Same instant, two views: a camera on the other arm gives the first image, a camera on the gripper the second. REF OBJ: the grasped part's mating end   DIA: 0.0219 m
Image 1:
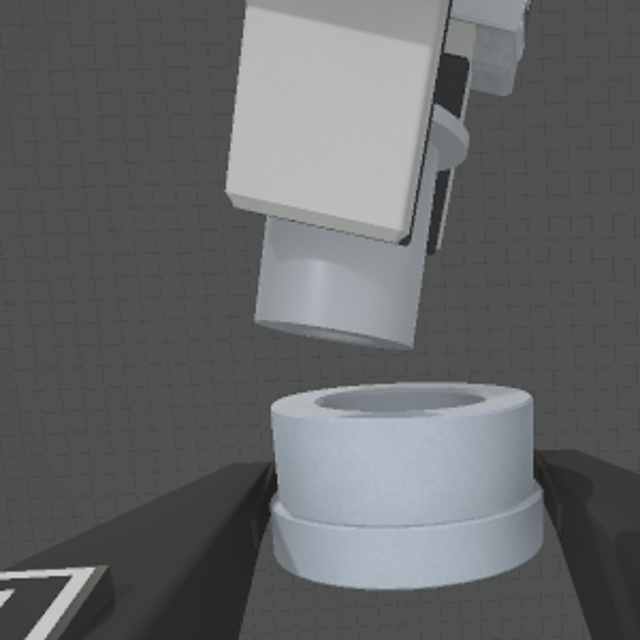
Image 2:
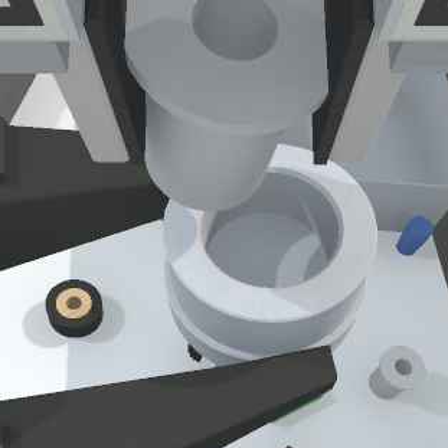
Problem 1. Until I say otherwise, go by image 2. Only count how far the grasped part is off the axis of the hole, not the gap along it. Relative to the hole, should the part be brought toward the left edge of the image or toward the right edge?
It should be brought toward the right edge.
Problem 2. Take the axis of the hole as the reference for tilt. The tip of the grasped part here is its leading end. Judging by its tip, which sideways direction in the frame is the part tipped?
Left
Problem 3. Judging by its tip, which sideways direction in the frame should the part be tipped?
Right
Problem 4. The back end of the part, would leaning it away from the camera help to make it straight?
Yes
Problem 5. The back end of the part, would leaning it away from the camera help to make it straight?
Yes
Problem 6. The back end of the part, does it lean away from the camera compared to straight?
No
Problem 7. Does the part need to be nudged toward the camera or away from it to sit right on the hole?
Toward it
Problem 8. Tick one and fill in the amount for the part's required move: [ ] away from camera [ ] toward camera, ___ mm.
Toward camera, 7 mm
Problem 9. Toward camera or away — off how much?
7 mm away from the camera.
